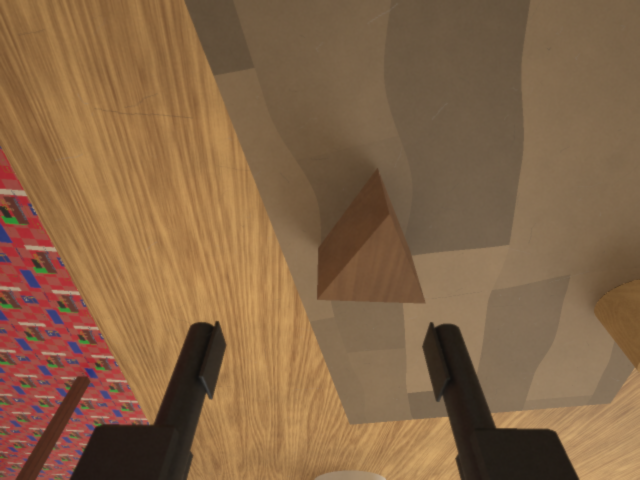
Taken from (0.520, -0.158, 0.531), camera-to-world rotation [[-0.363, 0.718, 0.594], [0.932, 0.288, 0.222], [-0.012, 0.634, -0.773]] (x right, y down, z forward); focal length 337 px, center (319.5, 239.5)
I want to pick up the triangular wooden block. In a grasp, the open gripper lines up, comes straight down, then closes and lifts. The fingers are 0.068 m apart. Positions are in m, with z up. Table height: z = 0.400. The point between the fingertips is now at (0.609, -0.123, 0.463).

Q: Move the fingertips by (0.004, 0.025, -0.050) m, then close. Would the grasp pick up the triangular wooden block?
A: Yes.

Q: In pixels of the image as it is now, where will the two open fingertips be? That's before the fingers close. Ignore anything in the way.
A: (299, 260) and (443, 260)

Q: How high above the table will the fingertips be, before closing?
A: 0.013 m
